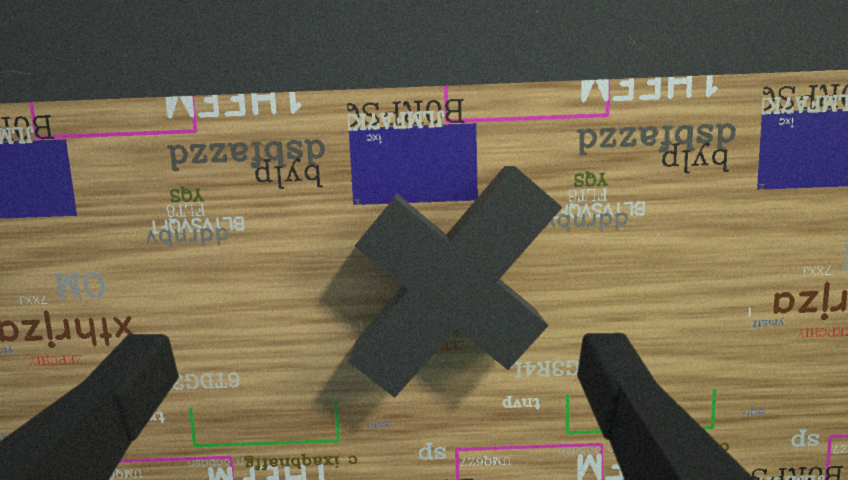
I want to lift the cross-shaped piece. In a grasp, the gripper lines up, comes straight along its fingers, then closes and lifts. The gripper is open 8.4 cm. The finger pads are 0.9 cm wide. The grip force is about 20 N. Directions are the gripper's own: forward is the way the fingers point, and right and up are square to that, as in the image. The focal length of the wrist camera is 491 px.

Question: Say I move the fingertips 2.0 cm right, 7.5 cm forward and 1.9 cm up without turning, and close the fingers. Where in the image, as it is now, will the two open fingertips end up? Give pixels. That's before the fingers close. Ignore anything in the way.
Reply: (329, 168) and (582, 167)

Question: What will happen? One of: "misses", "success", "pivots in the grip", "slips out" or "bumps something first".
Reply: slips out
